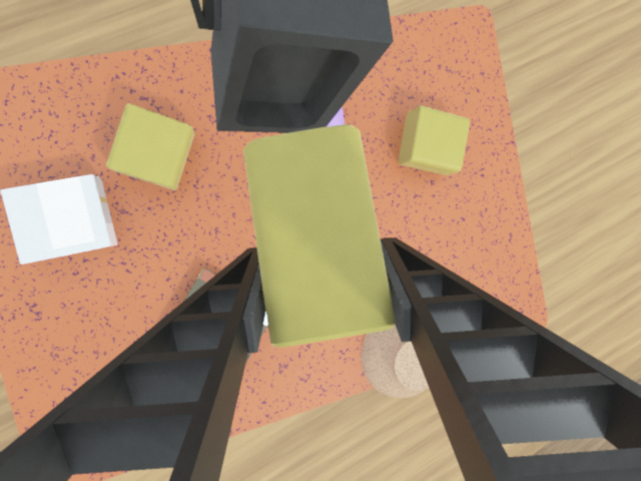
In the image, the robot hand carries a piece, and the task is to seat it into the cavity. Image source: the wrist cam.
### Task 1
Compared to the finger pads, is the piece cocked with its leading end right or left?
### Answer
left
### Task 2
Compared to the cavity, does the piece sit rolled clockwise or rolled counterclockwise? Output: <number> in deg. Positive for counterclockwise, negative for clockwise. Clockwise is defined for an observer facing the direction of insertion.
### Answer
+20.3
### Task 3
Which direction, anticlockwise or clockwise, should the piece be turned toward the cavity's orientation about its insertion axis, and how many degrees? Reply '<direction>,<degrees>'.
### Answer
clockwise,20.3
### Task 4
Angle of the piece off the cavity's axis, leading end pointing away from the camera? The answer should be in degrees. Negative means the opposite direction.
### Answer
+0.5
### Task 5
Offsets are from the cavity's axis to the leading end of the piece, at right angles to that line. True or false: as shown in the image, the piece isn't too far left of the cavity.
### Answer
True
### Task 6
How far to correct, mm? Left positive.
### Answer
2 mm
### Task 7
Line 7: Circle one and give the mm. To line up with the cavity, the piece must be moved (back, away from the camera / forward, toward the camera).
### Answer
Back, away from the camera, 10 mm
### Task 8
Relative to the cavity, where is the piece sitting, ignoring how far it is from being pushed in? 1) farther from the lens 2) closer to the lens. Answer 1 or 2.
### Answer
2
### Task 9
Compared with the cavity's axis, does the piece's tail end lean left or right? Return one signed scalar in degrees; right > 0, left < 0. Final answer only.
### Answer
+3.0
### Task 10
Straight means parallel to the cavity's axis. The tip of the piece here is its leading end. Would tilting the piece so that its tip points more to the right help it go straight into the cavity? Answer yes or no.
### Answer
yes
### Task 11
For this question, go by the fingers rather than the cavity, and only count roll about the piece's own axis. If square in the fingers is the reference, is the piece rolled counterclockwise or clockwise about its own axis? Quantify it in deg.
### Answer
counterclockwise, 0.8°
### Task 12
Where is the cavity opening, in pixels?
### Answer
x=291, y=94
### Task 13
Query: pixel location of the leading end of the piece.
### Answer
x=305, y=163
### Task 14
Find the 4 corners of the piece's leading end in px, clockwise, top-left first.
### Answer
x=243, y=140, x=356, y=121, x=348, y=179, x=271, y=192
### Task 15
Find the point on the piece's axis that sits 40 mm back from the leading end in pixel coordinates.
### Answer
x=329, y=308
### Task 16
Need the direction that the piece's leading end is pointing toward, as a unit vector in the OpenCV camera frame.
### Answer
[-0.16, -0.98, 0.15]
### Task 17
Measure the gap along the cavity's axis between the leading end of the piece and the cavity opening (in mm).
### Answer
26 mm
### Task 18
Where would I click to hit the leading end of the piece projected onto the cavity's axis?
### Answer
x=299, y=175
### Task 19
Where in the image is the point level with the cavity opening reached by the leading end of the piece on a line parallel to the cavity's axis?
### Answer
x=296, y=76
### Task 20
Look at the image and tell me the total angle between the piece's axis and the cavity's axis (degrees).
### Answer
3.0°
